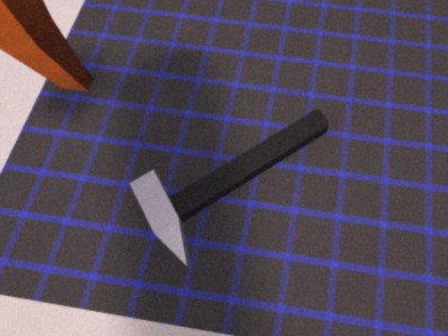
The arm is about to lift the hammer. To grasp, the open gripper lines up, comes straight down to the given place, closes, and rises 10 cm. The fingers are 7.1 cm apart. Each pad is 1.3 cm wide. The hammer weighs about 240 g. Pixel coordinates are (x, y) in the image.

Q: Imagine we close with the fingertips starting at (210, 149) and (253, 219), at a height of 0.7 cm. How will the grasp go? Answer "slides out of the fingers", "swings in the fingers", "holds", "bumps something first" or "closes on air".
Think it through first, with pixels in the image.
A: Way in: clear.
The fingers overlap it by 0.9 cm from their tips.
Width at the pads: 1.8 cm
Once gripped, the pads press on it head-on.
Weight: about 240 g
Center of mass: (172, 207), 5.0 cm horizontally from the middle of where it's gripped
The pads can hold that.
Answer: holds
